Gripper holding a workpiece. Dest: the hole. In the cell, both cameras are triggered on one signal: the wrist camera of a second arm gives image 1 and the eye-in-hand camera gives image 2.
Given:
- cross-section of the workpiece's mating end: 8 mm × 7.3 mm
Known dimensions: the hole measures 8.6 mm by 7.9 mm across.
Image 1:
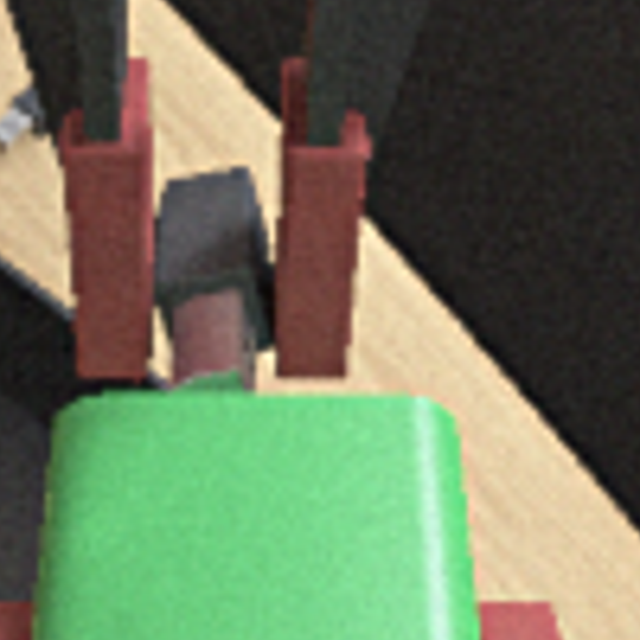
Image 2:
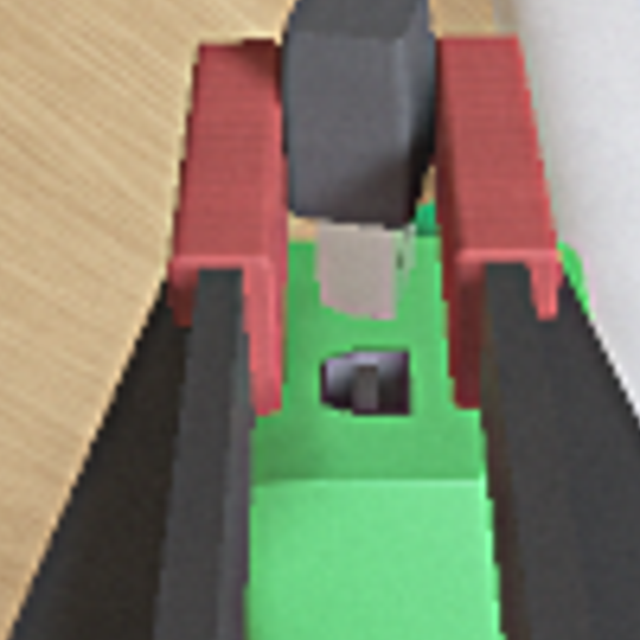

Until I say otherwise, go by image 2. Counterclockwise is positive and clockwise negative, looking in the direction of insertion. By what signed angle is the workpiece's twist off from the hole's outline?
-12°
